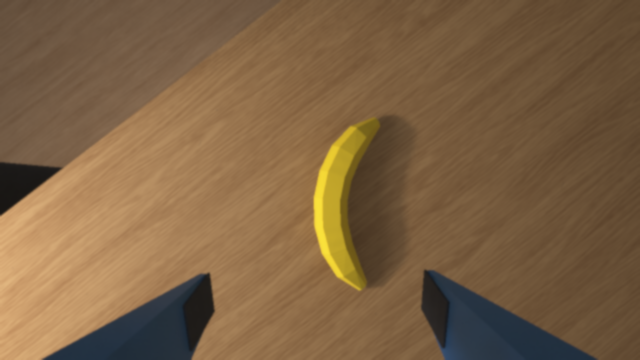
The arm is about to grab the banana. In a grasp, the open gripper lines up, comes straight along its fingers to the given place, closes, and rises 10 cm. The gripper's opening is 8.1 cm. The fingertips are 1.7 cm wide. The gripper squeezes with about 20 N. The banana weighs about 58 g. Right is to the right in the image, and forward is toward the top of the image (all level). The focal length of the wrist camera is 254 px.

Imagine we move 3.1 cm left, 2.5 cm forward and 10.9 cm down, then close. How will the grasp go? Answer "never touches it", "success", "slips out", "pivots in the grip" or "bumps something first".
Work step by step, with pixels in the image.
Open fingertips: (233, 208) and (331, 206)
Their height above the table: 1.8 cm
Way in: a finger hits the banana at (332, 219).
Answer: bumps something first

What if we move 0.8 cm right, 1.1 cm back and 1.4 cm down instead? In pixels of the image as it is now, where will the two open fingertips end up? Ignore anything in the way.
(244, 304) and (429, 301)

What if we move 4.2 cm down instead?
(245, 262) and (392, 260)

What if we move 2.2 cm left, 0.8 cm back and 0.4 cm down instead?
(162, 307) and (363, 305)

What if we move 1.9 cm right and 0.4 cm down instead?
(264, 288) and (466, 285)

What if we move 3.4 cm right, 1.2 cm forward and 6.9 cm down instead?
(310, 232) and (433, 230)

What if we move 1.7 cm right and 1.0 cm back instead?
(255, 318) and (466, 315)
